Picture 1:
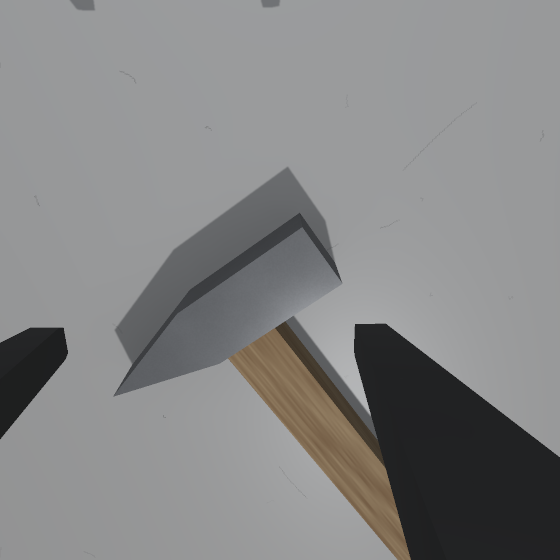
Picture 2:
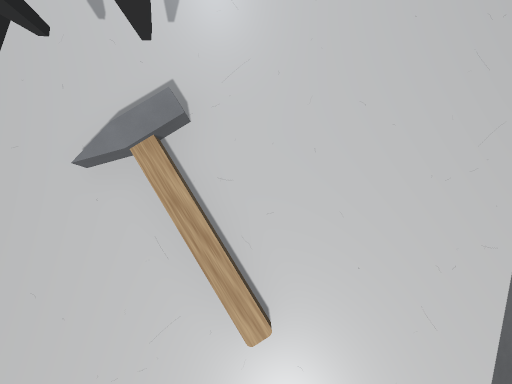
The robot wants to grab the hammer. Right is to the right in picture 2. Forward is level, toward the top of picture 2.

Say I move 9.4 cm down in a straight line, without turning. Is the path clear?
Yes.
